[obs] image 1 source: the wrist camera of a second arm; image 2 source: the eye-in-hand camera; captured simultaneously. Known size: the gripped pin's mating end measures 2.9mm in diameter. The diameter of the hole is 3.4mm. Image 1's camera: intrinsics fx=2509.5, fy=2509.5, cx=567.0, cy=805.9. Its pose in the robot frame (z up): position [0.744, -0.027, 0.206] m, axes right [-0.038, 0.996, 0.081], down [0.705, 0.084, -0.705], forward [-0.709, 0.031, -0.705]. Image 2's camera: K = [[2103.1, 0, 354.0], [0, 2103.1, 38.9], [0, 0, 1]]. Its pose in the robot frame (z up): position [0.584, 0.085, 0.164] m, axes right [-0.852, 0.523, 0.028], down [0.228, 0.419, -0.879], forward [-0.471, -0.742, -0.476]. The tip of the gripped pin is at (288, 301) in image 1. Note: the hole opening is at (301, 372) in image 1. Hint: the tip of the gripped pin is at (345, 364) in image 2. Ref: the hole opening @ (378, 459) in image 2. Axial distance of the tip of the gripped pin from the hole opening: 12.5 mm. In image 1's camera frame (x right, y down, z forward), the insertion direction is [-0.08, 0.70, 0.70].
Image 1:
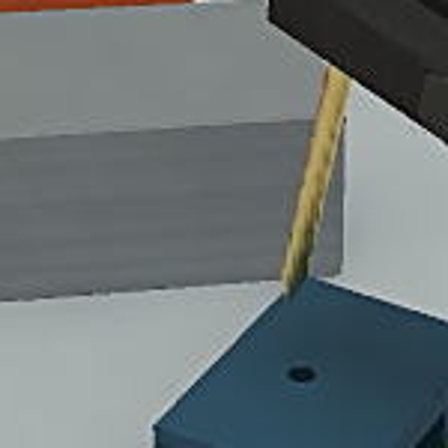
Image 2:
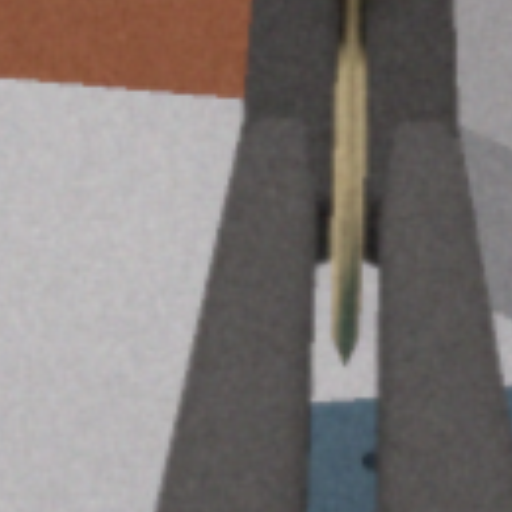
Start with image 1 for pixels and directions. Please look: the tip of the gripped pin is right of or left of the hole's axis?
Left
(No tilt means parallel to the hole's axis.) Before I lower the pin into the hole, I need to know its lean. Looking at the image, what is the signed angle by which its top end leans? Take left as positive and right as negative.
-9°
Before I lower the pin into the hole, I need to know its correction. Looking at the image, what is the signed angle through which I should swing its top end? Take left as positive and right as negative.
9°
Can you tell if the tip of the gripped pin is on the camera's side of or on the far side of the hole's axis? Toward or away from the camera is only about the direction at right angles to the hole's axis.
Camera's side
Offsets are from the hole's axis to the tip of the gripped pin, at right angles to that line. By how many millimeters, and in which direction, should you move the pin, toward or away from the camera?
3 mm away from the camera
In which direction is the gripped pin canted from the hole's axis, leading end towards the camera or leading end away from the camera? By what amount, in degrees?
8° away
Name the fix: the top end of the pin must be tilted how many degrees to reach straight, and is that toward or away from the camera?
8 degrees away from the camera
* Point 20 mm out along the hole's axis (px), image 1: (302, 230)
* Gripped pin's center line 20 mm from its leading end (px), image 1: (318, 168)
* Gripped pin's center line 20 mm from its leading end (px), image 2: (348, 222)
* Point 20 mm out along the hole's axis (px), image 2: (384, 298)
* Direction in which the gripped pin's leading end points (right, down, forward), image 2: [-0.02, 0.76, 0.65]
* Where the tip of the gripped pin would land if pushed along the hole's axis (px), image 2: (341, 463)
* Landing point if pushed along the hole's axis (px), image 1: (288, 389)
